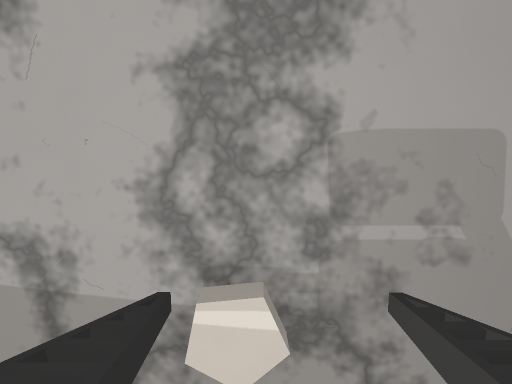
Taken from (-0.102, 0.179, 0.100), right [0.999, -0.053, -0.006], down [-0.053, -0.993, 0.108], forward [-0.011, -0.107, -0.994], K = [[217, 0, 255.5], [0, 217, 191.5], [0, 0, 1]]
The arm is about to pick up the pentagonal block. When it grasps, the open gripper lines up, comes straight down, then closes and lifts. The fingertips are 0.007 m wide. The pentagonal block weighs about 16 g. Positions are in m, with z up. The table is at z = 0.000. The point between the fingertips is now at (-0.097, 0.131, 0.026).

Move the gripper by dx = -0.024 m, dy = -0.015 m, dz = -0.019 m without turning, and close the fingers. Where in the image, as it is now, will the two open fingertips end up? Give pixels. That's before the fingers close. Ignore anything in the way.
(137, 309) and (308, 310)

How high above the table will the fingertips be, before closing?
0.008 m

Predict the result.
It's held firmly, and lifts cleanly.

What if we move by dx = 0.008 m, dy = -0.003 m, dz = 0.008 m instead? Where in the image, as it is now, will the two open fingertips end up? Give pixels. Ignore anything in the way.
(186, 324) and (427, 325)

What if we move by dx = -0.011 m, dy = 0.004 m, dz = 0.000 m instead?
(139, 293) and (357, 293)
